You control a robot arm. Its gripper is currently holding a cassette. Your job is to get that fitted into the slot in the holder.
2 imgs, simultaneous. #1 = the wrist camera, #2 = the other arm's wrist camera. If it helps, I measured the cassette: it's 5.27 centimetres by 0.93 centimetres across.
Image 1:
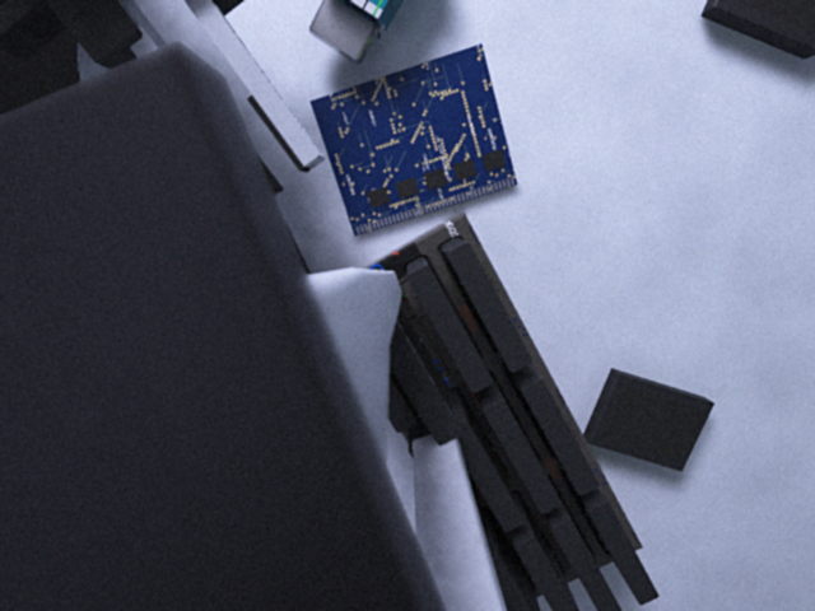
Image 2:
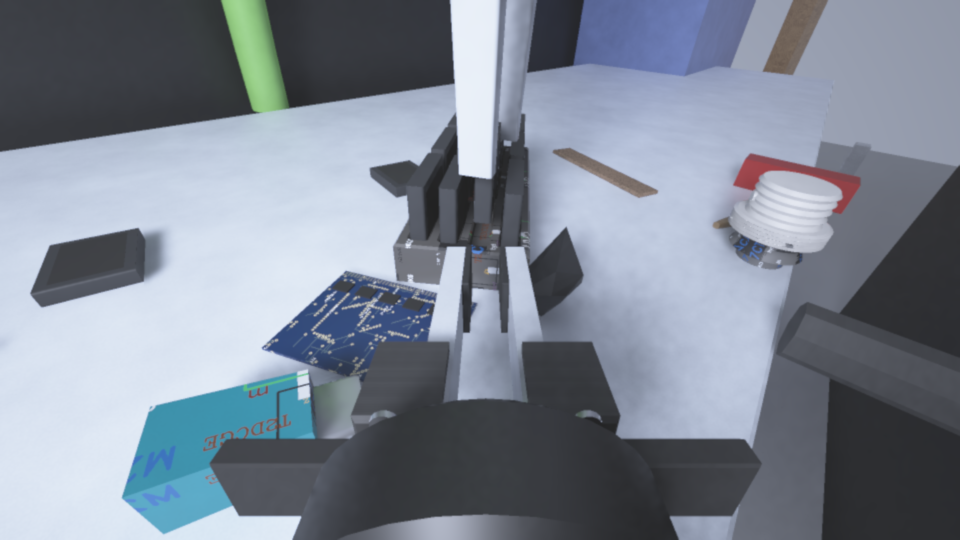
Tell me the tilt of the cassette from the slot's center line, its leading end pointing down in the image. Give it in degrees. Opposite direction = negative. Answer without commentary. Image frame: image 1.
0

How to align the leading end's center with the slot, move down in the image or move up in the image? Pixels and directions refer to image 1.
up

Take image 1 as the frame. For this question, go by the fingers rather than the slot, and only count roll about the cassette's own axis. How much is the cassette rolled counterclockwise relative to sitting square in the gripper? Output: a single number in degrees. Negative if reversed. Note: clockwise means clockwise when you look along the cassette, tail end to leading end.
9
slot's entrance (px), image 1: [411, 332]
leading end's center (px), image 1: [411, 345]
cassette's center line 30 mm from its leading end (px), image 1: [412, 368]
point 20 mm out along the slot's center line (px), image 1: [411, 344]
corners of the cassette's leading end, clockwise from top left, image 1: [370, 297], [390, 286], [451, 391], [432, 401]
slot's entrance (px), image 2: [483, 221]
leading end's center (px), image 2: [486, 201]
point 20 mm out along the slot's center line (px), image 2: [484, 190]
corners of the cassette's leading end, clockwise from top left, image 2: [483, 184], [497, 185], [490, 223], [473, 222]
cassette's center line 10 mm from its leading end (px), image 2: [487, 186]
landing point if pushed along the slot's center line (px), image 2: [485, 219]
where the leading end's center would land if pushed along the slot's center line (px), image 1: [411, 337]
